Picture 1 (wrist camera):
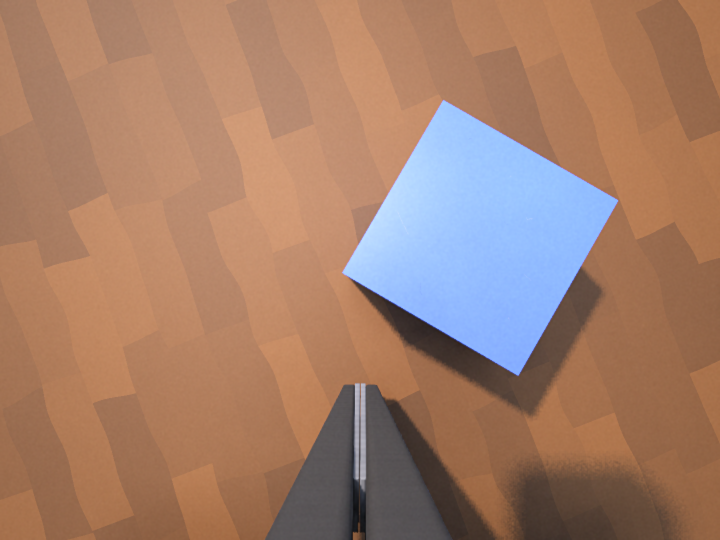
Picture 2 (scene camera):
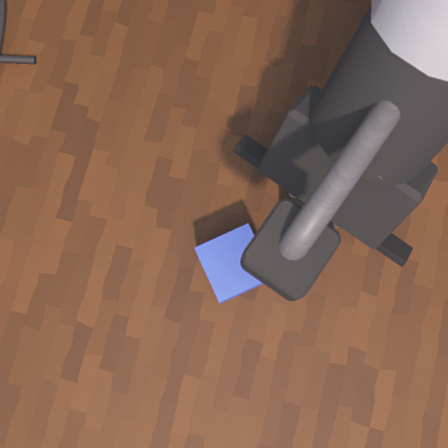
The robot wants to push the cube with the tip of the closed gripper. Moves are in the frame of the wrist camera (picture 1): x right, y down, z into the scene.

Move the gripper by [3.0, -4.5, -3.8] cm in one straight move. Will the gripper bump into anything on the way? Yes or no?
Yes
